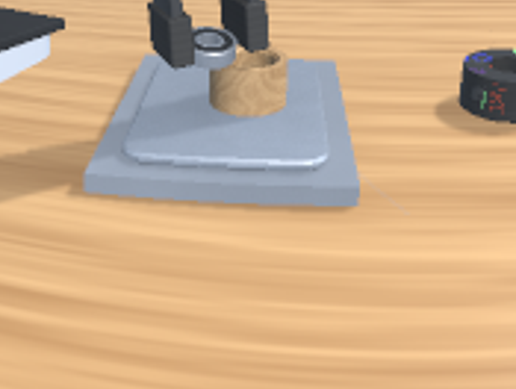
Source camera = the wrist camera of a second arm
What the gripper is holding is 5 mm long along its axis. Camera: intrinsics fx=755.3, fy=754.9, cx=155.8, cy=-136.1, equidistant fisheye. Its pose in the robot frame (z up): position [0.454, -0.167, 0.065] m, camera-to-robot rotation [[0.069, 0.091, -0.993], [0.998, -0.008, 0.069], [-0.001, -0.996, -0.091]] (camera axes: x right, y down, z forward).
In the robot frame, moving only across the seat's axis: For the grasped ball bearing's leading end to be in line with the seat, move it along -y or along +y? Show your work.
Move right ≈ 12.2 mm, along [0.17, 0.99, 0.00]
Move farther from the camera ≈ 4.7 mm, along [-0.99, 0.17, 0.00]
y: 12.2 × 0.99 + 4.7 × 0.17 = 12.9 mm
Final answer: +y
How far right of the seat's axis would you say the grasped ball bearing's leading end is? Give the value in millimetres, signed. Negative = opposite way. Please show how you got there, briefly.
Leading end at (208, 54), seat at (249, 57)
Gap along the axis ≈ 2.4 mm
Pushed straight in, it lands at (208, 62)
Its miss has a component of 40.9 px left
Scale that way ≈ 3.36 px/mm
Offset = 40.9 / 3.36 = 12.2 mm
Final answer: -12.2
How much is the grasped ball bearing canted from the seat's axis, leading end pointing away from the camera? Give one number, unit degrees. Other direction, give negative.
12
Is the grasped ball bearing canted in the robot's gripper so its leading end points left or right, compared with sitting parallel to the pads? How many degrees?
Can't tell exactly from this view: somewhere between 22° left and 20° right. A closer look or another angle would help.
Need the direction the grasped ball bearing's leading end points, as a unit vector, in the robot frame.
[-0.22, -0.05, -0.97]
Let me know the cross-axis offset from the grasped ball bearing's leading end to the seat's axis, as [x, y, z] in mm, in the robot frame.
[-2.6, 12.8, 0.0]
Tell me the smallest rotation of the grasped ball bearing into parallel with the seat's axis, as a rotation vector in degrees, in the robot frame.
[3, -13, 0]
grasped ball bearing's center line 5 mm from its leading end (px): (209, 40)
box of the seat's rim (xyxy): [221, 48, 276, 66]
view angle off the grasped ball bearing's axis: 58°
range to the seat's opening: 23.0 cm
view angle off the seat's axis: 70°
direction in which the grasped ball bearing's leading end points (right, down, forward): [-0.06, 0.95, 0.30]
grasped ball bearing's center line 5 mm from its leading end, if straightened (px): (208, 38)
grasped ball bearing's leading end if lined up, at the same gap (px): (249, 49)
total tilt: 13°
